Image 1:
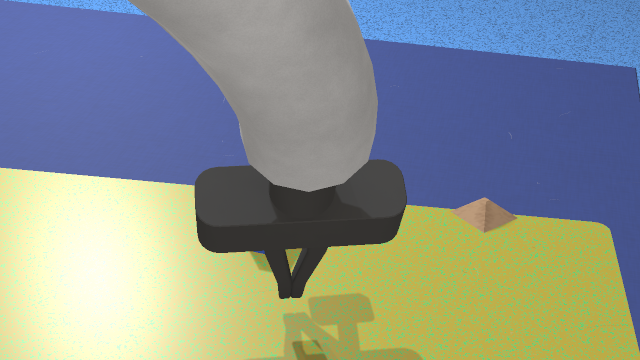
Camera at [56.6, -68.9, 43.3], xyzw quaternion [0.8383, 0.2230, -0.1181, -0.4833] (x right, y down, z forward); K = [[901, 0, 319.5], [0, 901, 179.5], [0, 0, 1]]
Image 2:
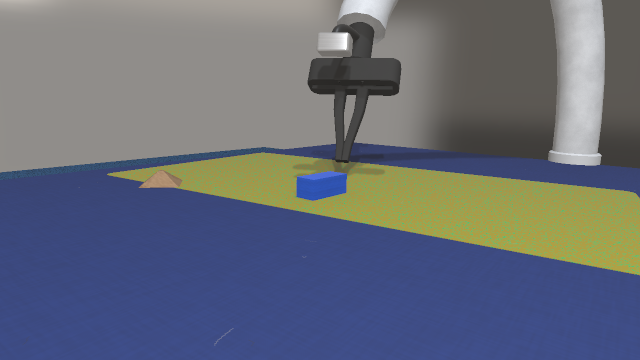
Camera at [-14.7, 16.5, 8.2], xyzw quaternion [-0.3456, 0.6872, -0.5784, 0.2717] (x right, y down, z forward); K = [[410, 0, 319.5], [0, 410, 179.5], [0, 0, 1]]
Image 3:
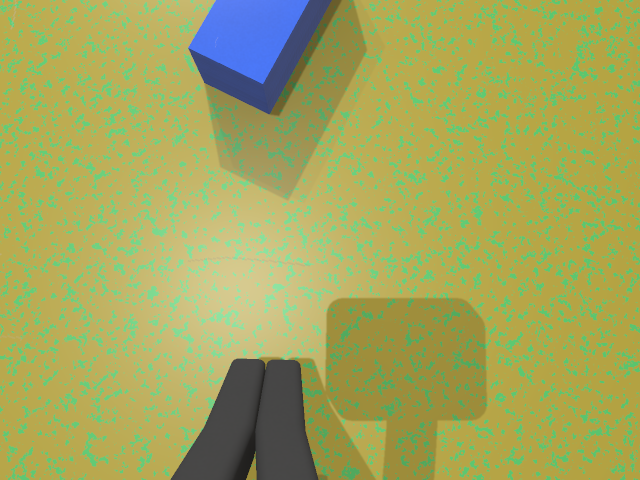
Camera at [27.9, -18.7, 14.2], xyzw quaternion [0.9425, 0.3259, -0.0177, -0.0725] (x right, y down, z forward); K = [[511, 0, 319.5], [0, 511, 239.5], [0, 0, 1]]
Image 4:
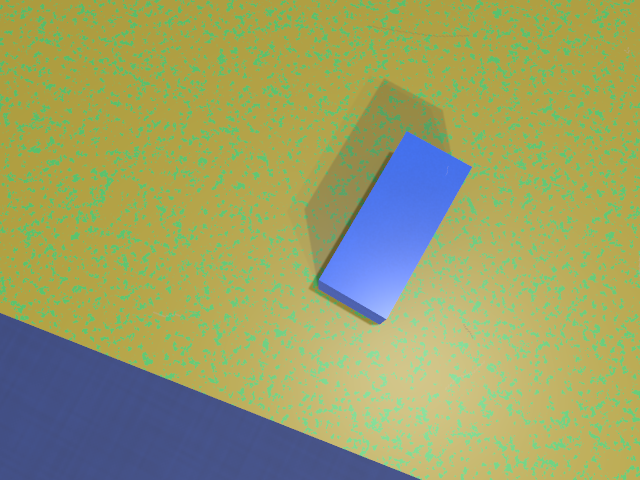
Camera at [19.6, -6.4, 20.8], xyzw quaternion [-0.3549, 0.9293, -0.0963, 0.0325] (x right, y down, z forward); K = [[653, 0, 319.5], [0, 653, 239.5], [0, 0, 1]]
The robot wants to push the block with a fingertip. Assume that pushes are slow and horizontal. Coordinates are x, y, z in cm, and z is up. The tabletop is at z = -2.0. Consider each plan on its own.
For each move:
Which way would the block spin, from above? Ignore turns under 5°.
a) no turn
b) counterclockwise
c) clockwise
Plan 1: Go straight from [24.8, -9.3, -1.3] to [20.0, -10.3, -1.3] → b
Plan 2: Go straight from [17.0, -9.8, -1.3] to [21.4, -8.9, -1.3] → c
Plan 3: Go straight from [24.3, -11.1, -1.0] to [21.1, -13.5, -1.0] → c
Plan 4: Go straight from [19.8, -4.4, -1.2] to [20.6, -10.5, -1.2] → a
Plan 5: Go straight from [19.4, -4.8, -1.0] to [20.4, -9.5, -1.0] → a
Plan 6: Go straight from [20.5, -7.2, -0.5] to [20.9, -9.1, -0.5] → a
